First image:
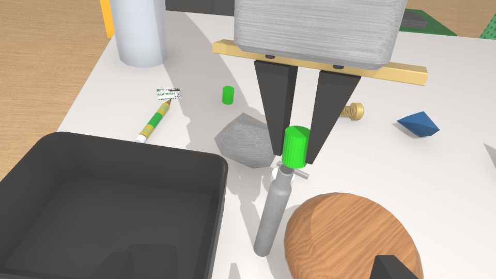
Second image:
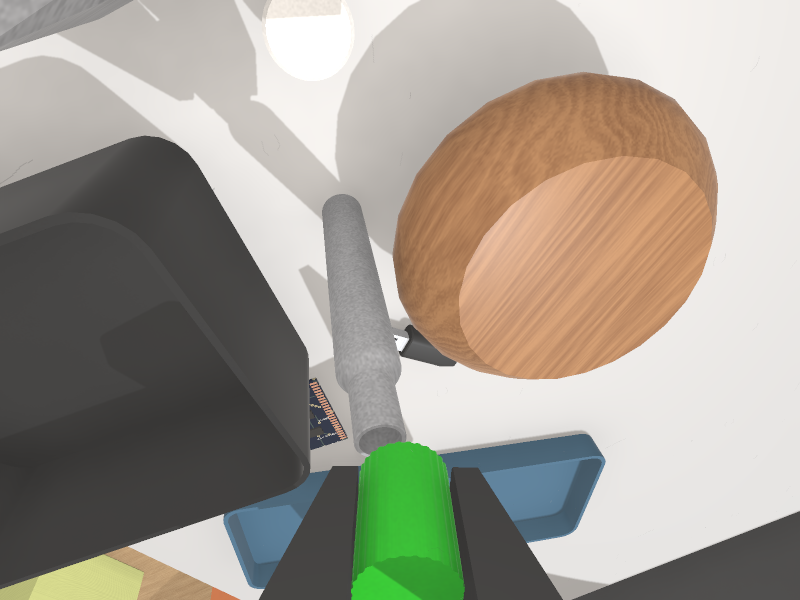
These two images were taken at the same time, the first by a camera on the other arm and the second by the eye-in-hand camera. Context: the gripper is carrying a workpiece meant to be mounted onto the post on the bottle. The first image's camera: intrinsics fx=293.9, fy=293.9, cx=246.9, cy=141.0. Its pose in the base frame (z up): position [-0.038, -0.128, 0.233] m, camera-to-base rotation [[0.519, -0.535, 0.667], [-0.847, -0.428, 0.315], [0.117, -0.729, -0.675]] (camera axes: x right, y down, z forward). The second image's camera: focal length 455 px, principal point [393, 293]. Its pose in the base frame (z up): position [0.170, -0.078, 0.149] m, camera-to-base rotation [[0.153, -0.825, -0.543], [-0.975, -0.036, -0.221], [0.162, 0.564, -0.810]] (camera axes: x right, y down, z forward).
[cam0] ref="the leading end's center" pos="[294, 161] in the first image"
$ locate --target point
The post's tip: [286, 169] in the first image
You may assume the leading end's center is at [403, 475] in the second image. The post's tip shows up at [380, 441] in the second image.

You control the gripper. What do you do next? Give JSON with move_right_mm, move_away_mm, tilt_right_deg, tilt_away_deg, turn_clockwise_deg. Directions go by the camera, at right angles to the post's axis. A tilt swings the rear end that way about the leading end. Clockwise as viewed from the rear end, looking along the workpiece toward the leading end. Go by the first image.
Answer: {"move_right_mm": -3.1, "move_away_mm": -0.3, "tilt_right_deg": 8, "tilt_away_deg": -11, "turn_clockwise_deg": 0}
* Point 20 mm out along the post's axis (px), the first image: [293, 147]
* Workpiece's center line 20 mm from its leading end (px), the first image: [298, 133]
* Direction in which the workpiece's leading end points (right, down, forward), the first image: [-0.05, 0.87, 0.49]
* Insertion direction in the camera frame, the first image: [-0.12, 0.73, 0.67]
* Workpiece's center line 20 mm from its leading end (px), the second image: [407, 582]
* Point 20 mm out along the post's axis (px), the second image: [397, 542]
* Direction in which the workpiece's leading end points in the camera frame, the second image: [-0.01, -0.41, 0.91]
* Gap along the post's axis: 8 mm
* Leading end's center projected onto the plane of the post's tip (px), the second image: [395, 437]
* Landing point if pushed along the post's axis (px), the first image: [291, 170]
